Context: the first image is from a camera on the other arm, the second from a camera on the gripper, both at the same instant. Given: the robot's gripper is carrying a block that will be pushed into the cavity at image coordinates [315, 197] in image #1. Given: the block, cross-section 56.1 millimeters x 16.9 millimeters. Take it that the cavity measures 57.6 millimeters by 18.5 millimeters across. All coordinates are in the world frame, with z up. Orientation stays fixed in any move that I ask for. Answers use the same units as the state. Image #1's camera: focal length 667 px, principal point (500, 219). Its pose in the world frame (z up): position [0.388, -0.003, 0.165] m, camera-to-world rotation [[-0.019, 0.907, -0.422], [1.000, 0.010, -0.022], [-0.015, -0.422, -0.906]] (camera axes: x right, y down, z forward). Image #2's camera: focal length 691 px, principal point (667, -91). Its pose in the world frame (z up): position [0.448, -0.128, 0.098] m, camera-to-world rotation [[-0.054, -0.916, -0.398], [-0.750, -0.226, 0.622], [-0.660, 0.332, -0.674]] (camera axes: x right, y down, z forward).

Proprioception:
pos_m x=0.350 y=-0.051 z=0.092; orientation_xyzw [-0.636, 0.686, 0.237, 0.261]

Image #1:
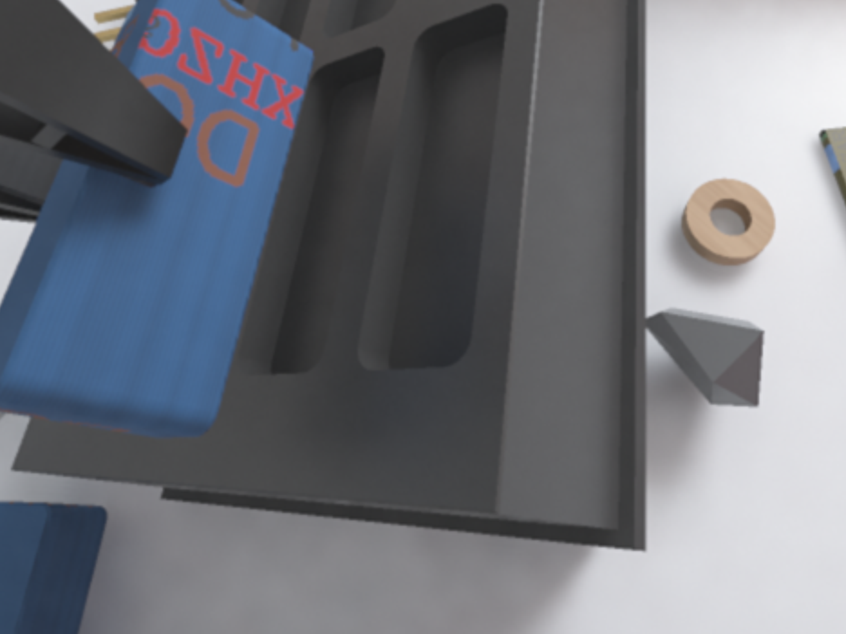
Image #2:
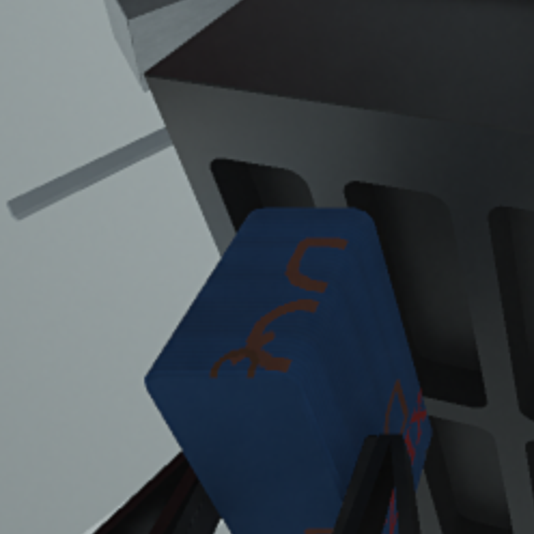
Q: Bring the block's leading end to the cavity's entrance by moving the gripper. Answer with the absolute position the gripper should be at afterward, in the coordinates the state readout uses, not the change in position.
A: x=0.339 y=-0.046 z=0.080

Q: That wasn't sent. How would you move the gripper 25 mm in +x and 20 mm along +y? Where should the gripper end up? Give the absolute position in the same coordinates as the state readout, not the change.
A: x=0.375 y=-0.031 z=0.092
